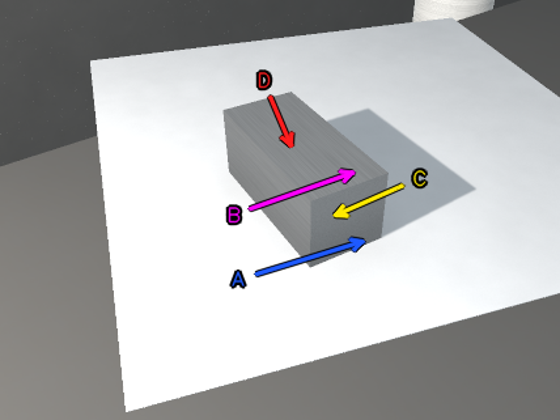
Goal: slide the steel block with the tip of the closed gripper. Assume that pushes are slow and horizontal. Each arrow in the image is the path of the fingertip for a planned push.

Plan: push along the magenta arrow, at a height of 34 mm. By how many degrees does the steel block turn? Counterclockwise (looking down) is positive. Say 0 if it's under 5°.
46
